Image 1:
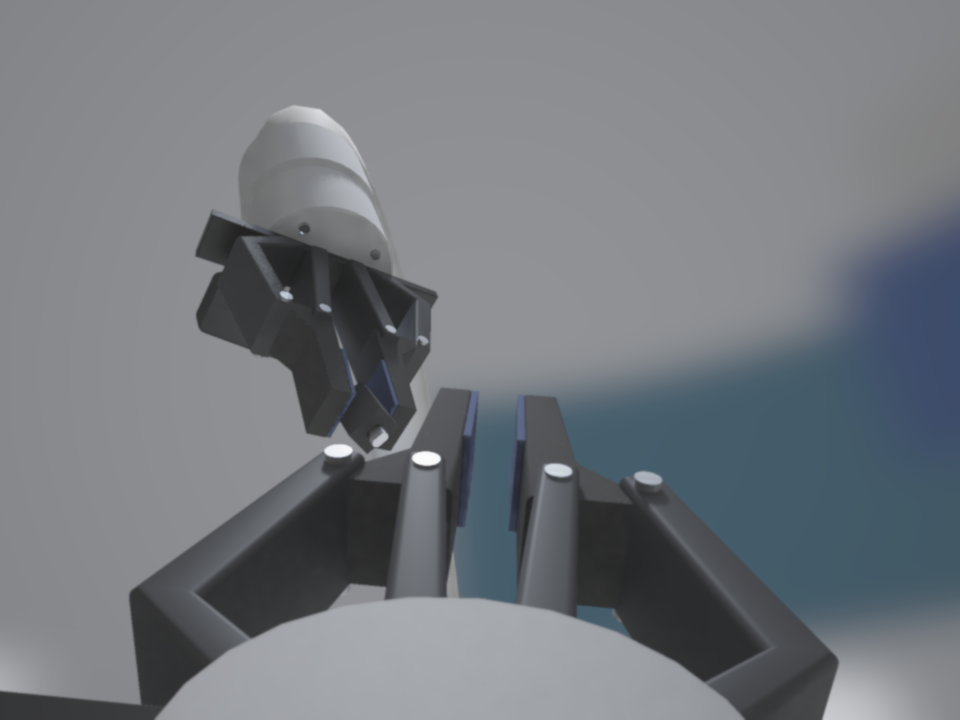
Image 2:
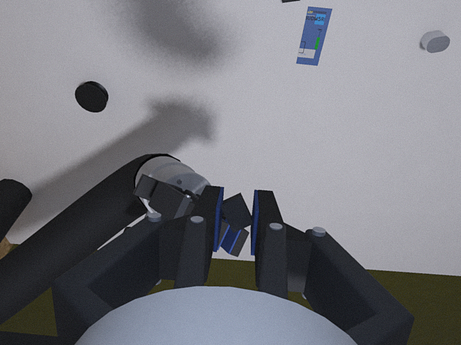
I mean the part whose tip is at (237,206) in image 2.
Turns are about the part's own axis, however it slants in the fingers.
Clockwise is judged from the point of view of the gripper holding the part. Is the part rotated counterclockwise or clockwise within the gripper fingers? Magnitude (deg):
30 degrees counterclockwise

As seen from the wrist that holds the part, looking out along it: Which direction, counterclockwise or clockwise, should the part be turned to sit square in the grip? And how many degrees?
30 degrees clockwise

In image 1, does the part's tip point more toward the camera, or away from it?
Toward
